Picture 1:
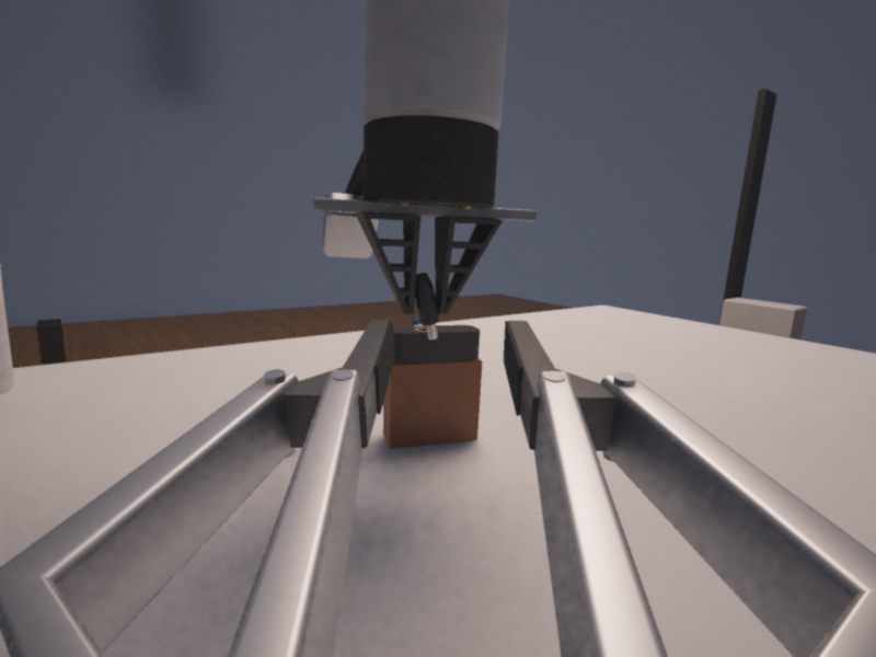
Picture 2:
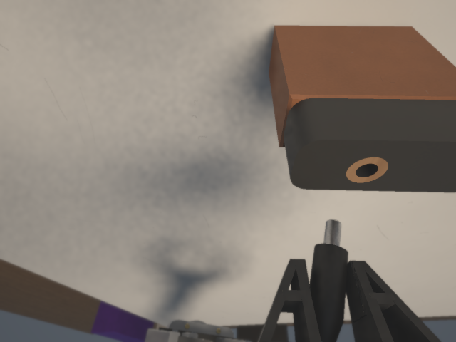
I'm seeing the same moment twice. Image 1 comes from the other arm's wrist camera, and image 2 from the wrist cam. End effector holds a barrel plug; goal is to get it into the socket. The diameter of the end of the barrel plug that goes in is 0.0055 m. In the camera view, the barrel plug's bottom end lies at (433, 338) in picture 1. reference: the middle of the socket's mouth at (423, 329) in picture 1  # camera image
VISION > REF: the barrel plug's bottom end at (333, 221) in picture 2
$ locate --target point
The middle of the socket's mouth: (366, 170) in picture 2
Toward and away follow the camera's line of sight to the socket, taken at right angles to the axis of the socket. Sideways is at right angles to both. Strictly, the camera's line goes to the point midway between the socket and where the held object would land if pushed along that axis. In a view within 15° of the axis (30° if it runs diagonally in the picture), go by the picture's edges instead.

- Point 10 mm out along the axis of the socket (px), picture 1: (423, 314)
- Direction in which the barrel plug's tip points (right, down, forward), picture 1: [0.17, 0.89, 0.42]
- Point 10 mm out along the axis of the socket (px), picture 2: (378, 198)
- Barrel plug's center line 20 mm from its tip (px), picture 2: (328, 275)
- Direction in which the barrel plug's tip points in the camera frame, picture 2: [0.30, -0.81, 0.50]
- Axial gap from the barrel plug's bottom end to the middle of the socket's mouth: 1 mm
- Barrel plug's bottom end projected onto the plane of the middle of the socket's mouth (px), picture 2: (333, 219)
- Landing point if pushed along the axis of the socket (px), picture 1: (433, 339)

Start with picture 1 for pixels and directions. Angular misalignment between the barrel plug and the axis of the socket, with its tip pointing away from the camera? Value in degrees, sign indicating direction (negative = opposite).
13

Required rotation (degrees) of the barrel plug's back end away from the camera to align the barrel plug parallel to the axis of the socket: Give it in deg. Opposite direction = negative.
13

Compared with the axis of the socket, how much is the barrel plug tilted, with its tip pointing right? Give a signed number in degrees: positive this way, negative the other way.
12

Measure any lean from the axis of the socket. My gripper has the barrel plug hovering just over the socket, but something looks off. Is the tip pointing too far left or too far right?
Too far right.

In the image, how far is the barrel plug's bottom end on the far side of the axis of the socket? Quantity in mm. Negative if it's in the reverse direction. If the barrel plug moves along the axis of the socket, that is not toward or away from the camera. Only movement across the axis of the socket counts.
-27
